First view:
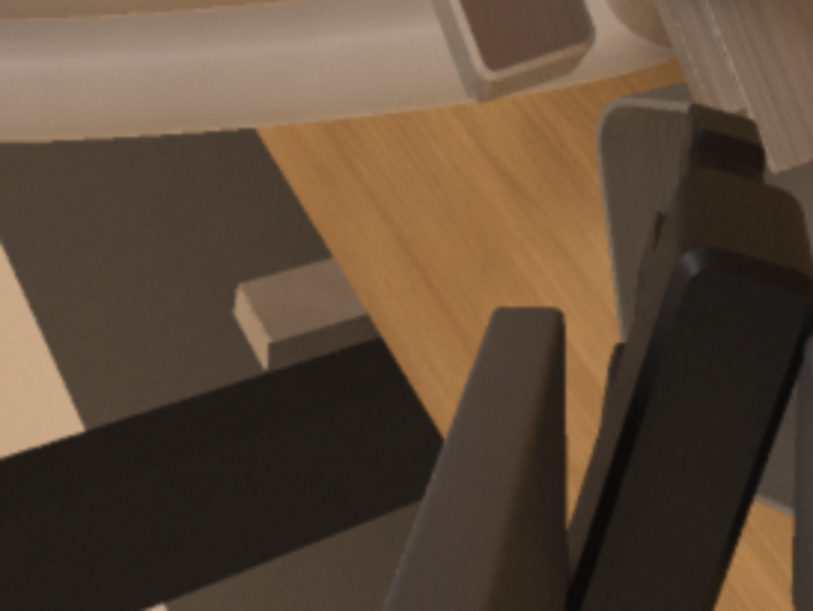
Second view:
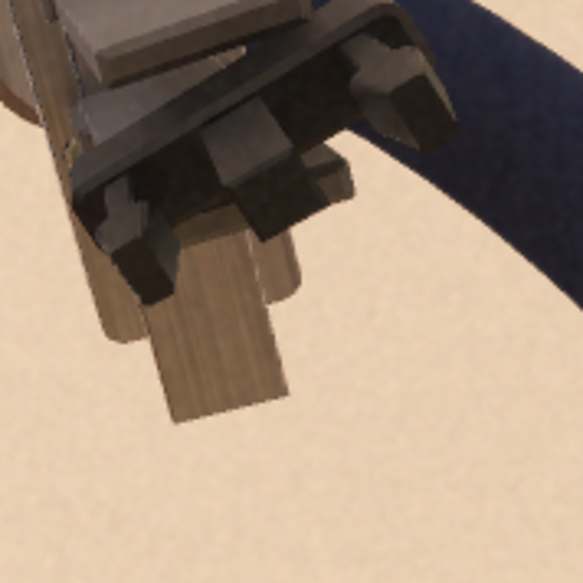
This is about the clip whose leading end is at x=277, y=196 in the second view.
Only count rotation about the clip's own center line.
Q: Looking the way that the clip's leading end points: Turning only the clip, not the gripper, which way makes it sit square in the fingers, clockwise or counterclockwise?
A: Counterclockwise
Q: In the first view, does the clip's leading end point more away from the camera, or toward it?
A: Away
